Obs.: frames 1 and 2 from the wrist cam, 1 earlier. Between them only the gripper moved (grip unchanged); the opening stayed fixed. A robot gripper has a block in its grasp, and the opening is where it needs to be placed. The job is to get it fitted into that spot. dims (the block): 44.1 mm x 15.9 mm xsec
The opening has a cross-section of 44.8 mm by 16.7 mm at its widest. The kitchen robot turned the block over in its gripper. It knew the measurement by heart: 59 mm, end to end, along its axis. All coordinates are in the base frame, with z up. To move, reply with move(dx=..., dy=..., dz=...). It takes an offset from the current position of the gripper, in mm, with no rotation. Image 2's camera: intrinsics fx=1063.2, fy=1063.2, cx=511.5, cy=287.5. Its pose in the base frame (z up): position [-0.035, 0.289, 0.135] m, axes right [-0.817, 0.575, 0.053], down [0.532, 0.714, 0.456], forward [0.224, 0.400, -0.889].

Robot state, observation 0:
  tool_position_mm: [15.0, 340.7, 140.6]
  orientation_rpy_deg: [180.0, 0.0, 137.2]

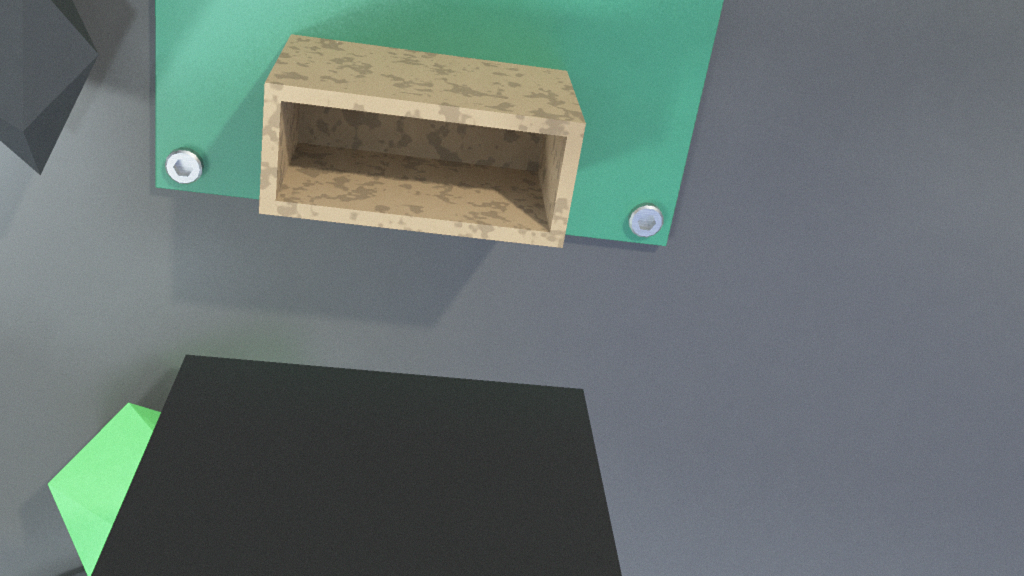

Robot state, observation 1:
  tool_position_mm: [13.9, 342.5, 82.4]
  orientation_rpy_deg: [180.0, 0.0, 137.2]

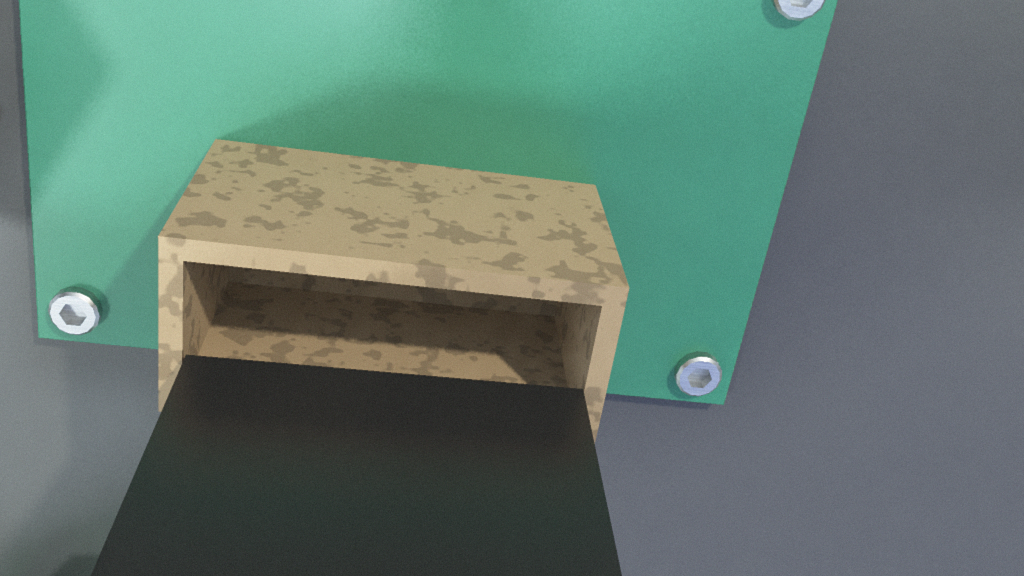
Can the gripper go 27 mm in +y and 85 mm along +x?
move(dx=85.0, dy=27.0, dz=0.0)
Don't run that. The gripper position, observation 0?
[15.0, 340.7, 140.6]
